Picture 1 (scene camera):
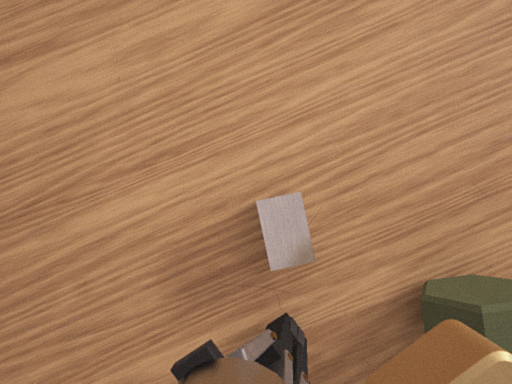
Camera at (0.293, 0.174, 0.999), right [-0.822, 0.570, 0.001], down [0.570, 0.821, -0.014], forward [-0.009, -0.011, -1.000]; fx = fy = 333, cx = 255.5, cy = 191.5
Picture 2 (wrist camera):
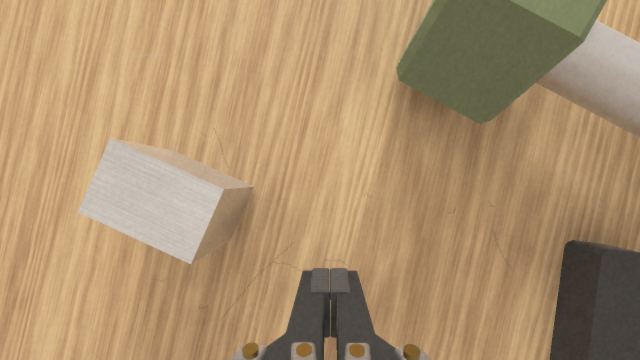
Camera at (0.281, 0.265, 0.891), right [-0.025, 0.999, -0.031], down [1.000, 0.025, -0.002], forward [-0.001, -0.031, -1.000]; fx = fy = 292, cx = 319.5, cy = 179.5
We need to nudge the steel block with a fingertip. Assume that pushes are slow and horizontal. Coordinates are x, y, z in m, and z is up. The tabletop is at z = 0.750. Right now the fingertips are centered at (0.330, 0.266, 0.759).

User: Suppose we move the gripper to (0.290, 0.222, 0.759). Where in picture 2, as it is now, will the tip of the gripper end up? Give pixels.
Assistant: (235, 198)

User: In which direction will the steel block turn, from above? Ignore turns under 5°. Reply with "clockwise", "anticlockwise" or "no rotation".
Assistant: anticlockwise

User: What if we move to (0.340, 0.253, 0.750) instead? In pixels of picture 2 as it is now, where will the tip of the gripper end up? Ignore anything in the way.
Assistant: (302, 303)

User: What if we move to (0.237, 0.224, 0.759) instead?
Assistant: (242, 82)

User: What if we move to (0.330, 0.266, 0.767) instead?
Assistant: (330, 295)
